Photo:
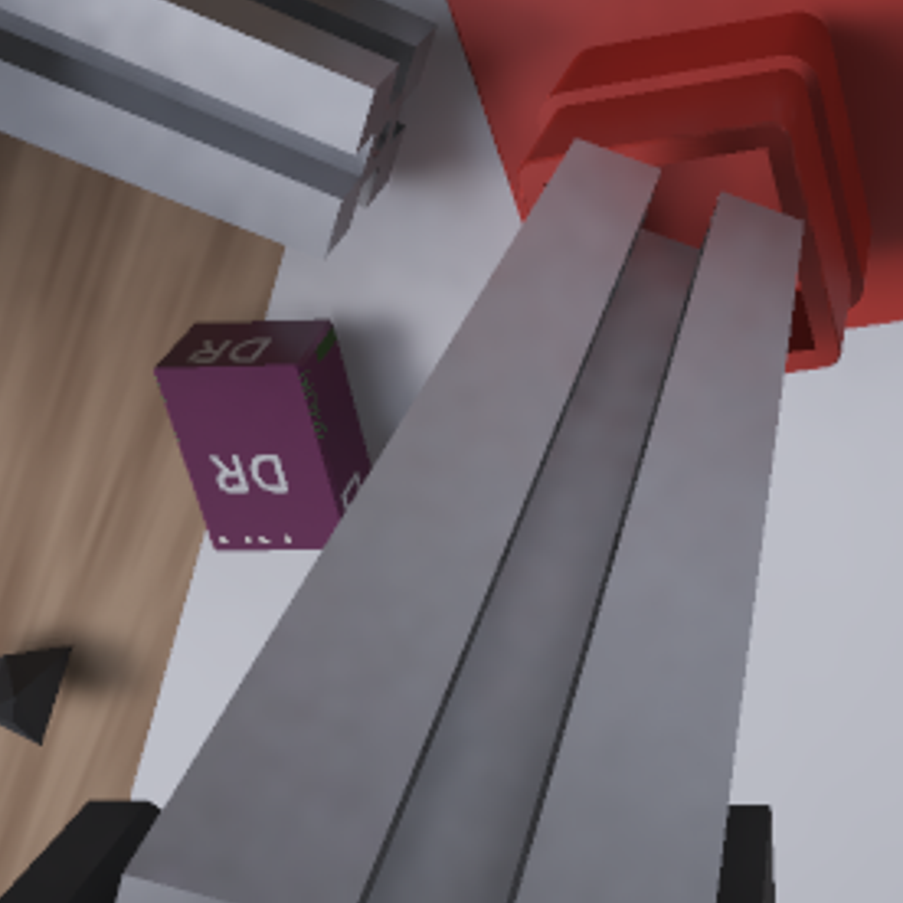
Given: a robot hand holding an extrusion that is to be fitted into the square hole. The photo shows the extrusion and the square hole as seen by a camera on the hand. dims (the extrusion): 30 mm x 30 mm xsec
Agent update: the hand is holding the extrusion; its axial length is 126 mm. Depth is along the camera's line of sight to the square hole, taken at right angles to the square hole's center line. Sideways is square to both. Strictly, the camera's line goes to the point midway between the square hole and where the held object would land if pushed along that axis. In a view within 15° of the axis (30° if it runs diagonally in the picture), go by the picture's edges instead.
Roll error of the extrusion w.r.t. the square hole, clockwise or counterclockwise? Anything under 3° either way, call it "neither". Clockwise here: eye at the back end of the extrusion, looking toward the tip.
Clockwise
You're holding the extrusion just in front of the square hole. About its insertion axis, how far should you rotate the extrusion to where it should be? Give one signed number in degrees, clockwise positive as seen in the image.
-32°
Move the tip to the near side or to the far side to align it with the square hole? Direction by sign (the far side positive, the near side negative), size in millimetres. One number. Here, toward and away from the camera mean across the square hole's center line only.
5.0
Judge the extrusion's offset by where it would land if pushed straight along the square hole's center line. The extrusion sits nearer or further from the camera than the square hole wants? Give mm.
Nearer, 5.0 mm.
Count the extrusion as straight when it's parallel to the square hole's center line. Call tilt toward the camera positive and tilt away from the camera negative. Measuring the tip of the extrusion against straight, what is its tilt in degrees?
-6°
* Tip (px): [654, 283]
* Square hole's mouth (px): [683, 268]
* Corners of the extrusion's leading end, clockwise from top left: [575, 138], [804, 221], [727, 418], [510, 344]
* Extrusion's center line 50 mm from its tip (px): [588, 472]
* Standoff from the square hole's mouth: 15.7 mm
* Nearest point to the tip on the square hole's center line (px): [663, 322]
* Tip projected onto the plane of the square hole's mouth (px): [675, 231]
